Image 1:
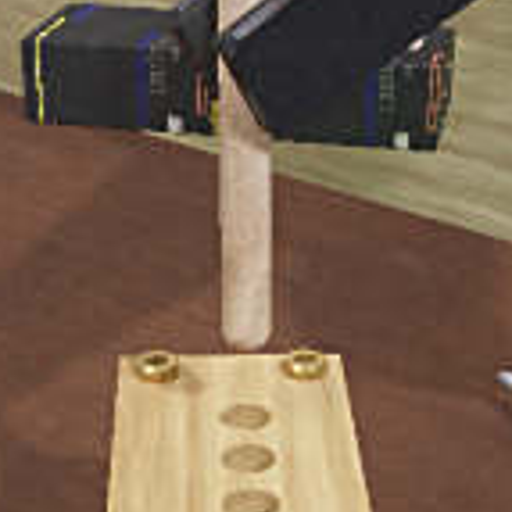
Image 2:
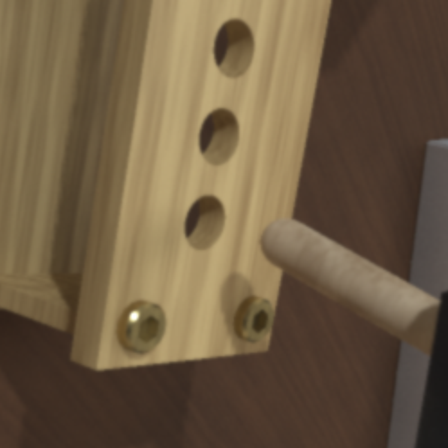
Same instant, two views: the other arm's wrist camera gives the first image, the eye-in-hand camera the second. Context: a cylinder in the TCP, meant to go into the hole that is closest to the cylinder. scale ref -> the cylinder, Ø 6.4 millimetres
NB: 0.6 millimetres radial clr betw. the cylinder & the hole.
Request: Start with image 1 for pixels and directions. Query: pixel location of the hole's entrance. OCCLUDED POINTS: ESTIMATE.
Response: (245, 416)
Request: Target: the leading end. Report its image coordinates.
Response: (246, 350)
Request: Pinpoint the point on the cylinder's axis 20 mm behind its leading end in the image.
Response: (245, 199)
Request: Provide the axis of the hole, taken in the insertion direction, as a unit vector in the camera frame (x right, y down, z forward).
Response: [-0.02, 0.86, 0.51]
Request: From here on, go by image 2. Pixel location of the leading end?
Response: (268, 233)
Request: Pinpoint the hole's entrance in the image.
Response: (205, 222)
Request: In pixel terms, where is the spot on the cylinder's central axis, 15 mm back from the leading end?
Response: (356, 283)
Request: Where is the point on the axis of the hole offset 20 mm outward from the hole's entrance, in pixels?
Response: (325, 258)
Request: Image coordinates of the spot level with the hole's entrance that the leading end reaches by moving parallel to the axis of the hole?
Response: (205, 215)
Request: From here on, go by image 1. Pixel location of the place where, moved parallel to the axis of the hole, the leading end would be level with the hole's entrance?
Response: (246, 420)
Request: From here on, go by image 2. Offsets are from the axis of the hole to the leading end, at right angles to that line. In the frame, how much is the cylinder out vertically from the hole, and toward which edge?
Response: 1 mm, toward the top edge
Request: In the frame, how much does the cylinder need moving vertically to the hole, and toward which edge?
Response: 1 mm, toward the bottom edge
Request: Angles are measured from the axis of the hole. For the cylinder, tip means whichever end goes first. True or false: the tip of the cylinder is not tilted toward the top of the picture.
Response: False
